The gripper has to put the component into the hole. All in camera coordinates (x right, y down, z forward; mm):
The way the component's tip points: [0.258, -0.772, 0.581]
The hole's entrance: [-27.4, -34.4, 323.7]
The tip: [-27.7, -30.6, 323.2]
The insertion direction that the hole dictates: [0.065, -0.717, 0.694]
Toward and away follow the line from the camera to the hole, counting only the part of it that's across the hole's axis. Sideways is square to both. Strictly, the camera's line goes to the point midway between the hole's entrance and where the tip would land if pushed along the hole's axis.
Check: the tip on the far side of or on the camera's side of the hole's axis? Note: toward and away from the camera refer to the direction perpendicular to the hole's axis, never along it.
Far side
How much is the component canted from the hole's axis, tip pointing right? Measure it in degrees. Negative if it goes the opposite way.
+10
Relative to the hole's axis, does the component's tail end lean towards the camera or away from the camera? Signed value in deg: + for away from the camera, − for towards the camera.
+9
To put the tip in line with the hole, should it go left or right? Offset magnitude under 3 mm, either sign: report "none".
none
